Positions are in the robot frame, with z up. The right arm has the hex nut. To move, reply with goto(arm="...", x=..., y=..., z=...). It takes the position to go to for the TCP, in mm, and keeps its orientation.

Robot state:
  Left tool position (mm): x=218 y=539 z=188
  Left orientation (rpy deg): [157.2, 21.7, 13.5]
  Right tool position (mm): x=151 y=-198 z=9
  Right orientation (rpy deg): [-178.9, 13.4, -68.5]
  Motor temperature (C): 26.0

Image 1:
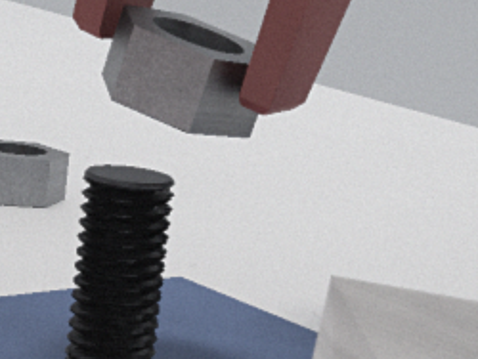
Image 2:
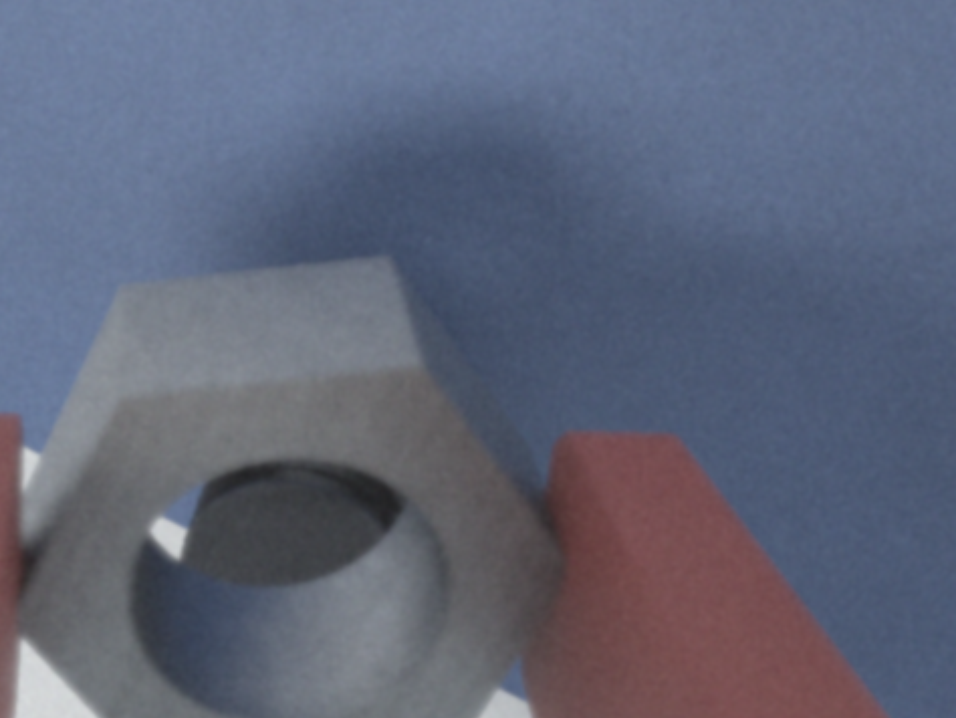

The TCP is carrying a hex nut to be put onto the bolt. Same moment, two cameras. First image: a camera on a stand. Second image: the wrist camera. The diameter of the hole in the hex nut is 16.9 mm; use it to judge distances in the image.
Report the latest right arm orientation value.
[-178.9, 13.4, -68.5]
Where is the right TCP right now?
x=151 y=-198 z=9
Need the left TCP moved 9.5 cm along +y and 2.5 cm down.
goto(arm="left", x=218, y=634, z=163)
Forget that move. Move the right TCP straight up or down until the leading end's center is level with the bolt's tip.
goto(arm="right", x=151, y=-198, z=-1)
